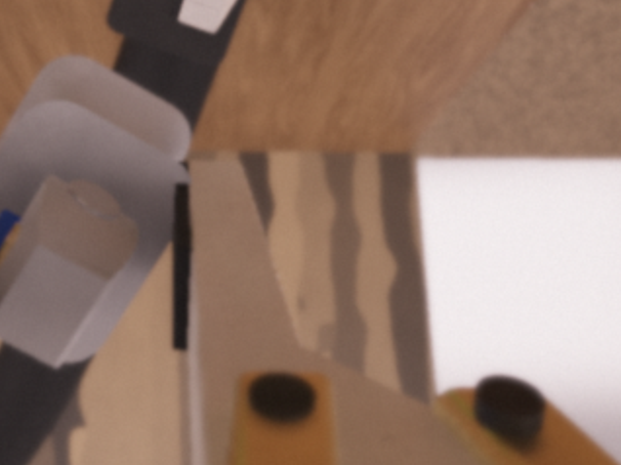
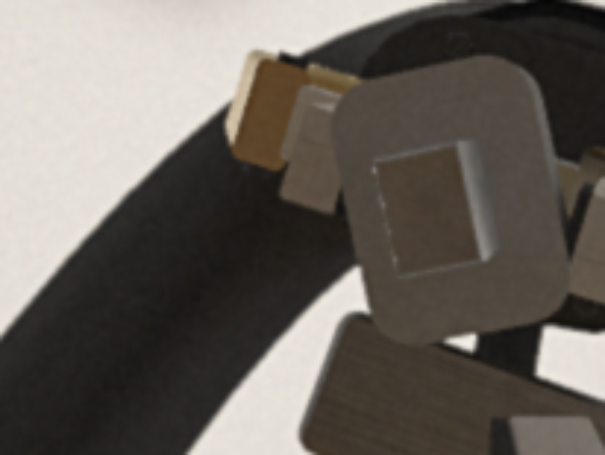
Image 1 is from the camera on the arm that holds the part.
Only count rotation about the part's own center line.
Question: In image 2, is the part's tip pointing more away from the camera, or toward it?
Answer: Toward
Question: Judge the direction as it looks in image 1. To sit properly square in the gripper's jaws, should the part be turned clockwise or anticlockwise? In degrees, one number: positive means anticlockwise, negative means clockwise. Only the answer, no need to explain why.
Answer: 30
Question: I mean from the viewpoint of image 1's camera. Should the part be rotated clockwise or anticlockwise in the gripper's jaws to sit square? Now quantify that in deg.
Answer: 30° anticlockwise
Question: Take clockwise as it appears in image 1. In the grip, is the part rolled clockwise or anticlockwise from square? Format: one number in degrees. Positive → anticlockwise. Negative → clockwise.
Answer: -30
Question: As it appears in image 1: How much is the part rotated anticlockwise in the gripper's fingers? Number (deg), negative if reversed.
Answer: -30
